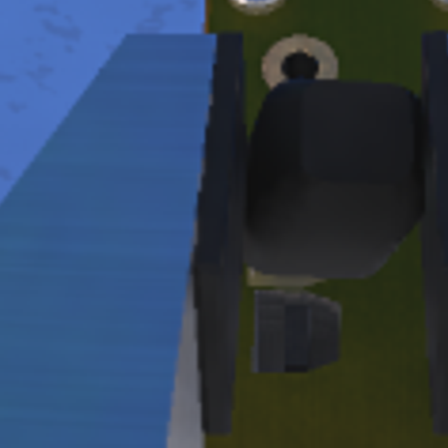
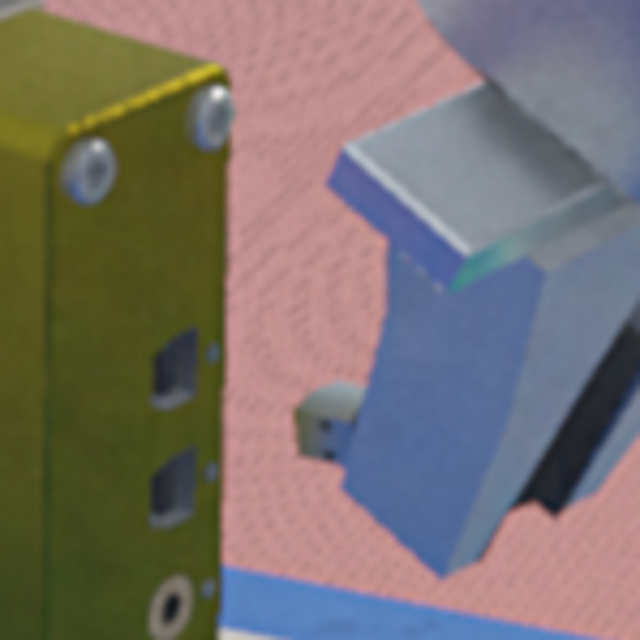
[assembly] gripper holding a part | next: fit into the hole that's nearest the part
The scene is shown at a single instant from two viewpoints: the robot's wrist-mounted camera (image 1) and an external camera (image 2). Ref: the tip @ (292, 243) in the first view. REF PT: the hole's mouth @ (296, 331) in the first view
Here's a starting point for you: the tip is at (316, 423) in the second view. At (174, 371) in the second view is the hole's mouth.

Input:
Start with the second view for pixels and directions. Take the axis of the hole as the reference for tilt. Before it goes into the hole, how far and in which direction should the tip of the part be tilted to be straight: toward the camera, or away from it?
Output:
12.9° toward the camera
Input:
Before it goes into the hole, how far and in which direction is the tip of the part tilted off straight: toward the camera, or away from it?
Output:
12.9° away from the camera
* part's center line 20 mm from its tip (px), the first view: (327, 183)
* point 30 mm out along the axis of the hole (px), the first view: (290, 198)
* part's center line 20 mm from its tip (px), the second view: (441, 450)
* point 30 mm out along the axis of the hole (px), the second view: (385, 446)
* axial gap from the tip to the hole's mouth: 20.4 mm
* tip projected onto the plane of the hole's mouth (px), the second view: (174, 372)
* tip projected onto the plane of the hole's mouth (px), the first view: (296, 329)
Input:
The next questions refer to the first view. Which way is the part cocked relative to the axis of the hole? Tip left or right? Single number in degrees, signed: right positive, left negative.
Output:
-7.9
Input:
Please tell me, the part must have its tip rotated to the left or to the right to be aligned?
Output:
To the right.
